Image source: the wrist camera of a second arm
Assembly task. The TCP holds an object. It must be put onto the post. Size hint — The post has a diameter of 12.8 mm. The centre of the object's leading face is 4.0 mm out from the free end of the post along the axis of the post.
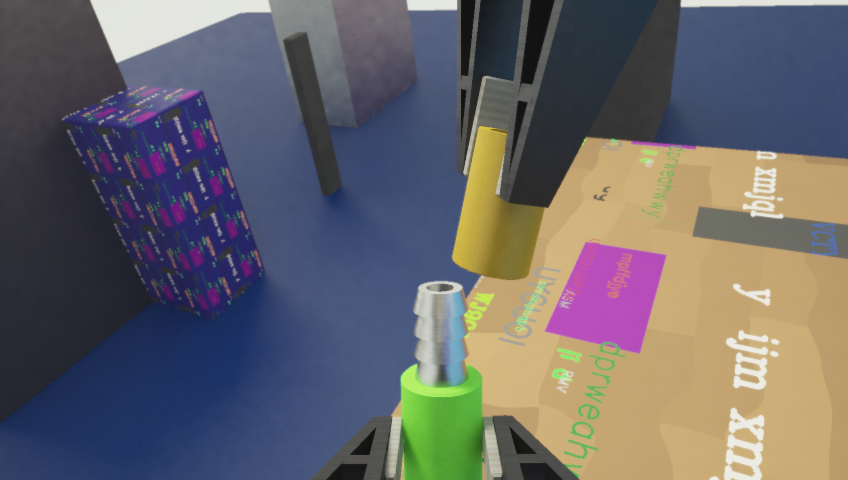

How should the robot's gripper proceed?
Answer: Swing the object's rear end 11.8° to the left and 2.3° further from the camera, pivoting on its leading end. Shift the object 11.4 mm to the left and 4.0 mm nearer to the camera. Then guide it straight on.
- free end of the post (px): (440, 287)
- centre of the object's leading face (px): (490, 266)
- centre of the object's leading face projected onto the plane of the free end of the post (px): (490, 282)
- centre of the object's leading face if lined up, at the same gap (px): (440, 270)
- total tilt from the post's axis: 12.0°
